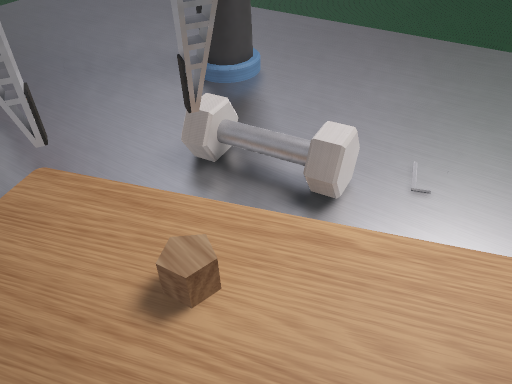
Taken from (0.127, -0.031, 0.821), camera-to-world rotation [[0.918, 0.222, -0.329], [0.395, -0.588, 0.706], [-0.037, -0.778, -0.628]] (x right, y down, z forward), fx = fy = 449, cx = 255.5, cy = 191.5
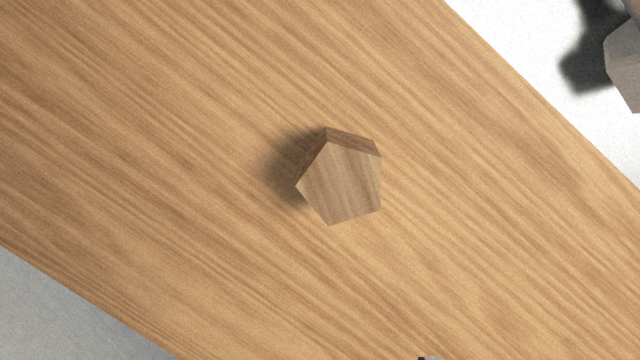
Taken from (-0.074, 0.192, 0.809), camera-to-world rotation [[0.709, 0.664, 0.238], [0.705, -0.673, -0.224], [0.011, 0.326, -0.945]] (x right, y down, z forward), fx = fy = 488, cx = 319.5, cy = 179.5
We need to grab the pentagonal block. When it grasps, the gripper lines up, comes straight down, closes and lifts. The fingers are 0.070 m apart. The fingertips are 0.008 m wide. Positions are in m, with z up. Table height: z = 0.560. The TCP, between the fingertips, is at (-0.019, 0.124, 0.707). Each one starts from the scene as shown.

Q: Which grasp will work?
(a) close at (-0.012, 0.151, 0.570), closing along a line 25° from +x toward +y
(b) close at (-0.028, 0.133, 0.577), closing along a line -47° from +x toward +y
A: (a)
